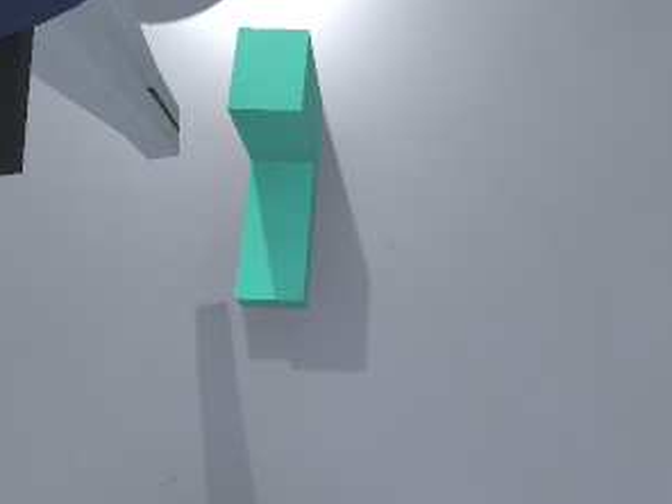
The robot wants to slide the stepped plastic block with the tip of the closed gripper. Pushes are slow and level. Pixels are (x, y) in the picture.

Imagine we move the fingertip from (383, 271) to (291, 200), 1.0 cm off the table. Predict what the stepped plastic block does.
It slides, and turns clockwise by about 25° (seen from above).
